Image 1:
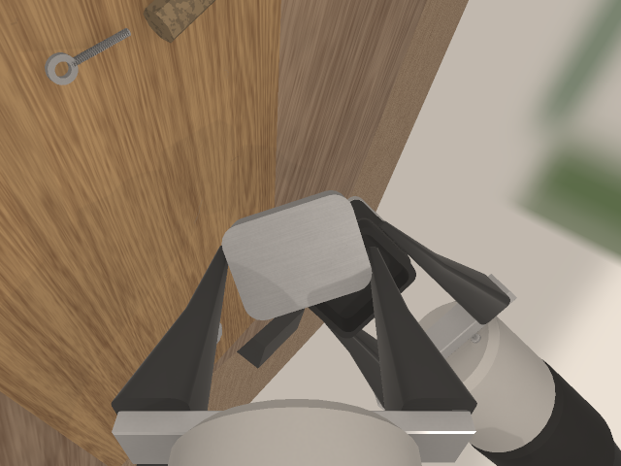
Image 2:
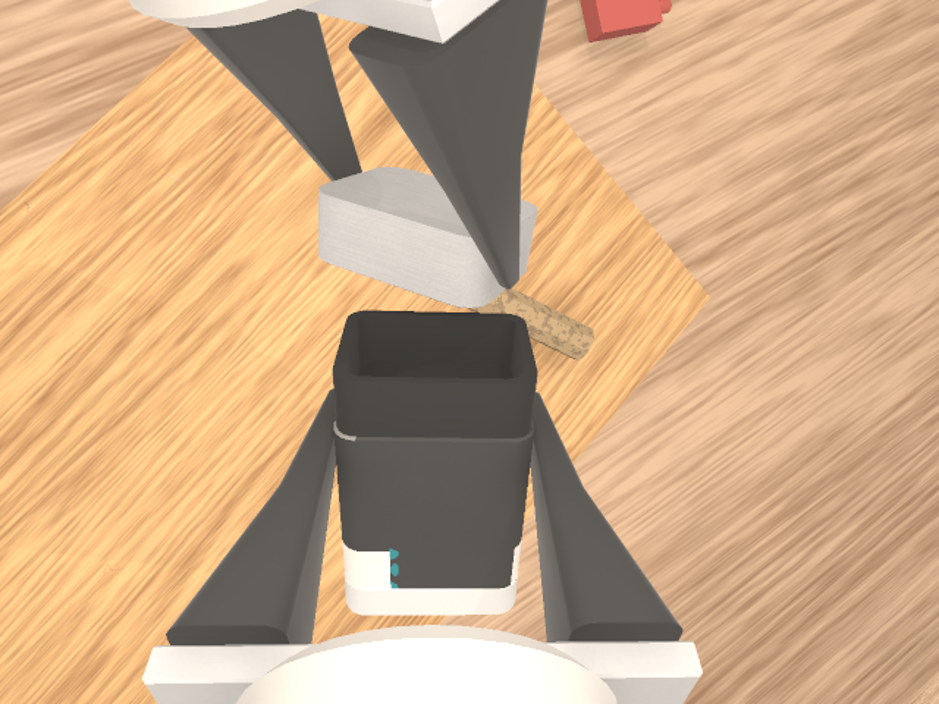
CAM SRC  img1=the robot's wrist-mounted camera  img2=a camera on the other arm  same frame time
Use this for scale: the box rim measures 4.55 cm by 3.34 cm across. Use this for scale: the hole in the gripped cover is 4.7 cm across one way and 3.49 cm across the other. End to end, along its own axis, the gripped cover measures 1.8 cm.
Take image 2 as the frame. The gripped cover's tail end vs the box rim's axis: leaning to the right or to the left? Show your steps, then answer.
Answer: Leading end at (424, 262)
10 mm back along its center line: (428, 227)
If it were straight, that would be at (425, 227)
The difference has a component of 3.2 px to the right
At about 3.77 px/mm, that's 3.2 / 3.77 = 0.8 mm
Its tail end leans asin(0.8 / 10) = 5° that way, so its leading end points to the left
Final answer: Right
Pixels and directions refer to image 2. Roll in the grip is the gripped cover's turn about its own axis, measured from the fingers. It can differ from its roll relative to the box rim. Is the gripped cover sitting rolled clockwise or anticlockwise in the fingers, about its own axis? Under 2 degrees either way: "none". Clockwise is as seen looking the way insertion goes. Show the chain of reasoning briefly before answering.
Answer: Across its leading end, its midline runs from (349, 237) to (507, 288)
Square in the fingers, that would run from (369, 231) to (489, 297)
So it's rolled about 19° anticlockwise
Final answer: Anticlockwise
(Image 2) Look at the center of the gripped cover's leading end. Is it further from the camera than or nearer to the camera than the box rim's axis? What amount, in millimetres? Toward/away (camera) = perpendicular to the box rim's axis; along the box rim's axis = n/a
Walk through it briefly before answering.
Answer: Image 2: leading end at (424, 262), box rim at (436, 343)
Image 1: leading end at (298, 248), box rim at (356, 284)
Let g be the gap along the axis, d the offset away from image 2's camera, and s the offset to the right in image 2
s ≈ -3.3 mm
In image 2 it looks 22.3 mm out along the axis: 0.87 g + 0.5 d + 0.01 s = 22.3
In image 1 it looks -18.9 mm out along the axis: 0.37 g - 0.76 d - 0.54 s = -18.9
Solving: g = 7.8 mm, d = 31.0 mm
Final answer: 31.0 mm further
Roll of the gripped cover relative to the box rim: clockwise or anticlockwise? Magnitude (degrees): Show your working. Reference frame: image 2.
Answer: Across its leading end, its midline runs from (349, 237) to (507, 288)
Matched to the box rim, that would run from (332, 252) to (514, 271)
So it's rolled about 28° clockwise
Final answer: 28 degrees clockwise
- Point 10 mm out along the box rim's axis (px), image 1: (358, 293)
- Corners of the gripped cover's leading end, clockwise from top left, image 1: (224, 223), (342, 185), (368, 271), (255, 307)
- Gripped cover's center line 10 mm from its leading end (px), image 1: (297, 253)
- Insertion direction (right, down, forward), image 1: [0.03, -0.23, 0.97]
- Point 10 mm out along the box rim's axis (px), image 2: (437, 306)
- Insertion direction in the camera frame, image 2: [-0.05, 0.87, 0.50]
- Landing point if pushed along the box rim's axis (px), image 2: (424, 287)
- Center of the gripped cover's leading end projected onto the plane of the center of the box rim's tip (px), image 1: (299, 242)
